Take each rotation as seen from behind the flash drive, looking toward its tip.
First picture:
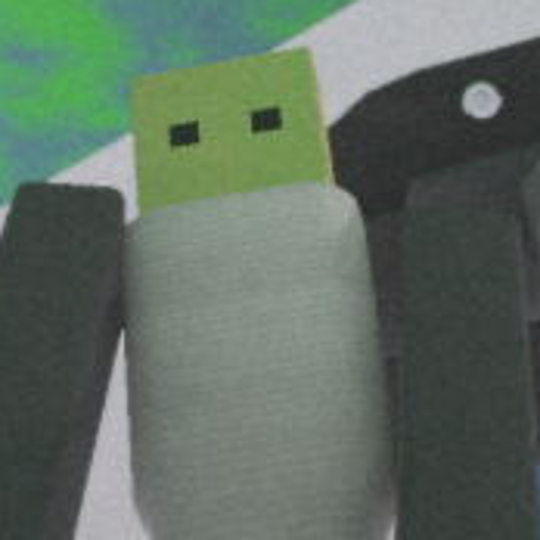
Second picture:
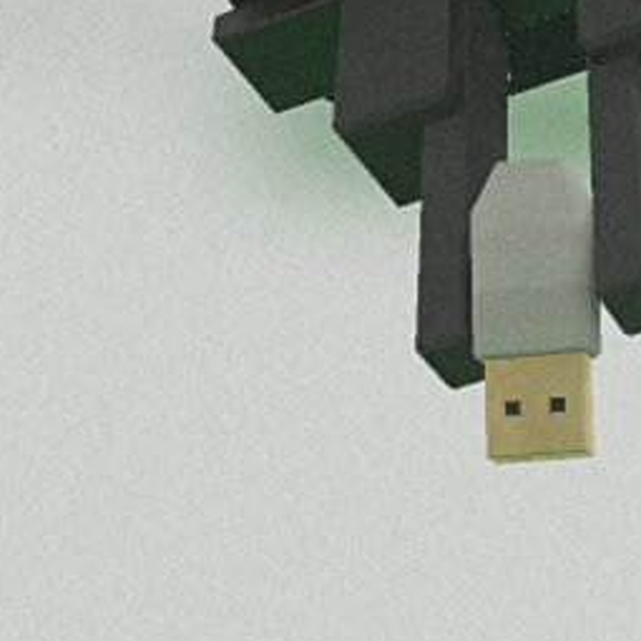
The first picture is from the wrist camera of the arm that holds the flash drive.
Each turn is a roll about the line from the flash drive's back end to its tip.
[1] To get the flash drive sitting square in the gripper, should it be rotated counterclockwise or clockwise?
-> Clockwise
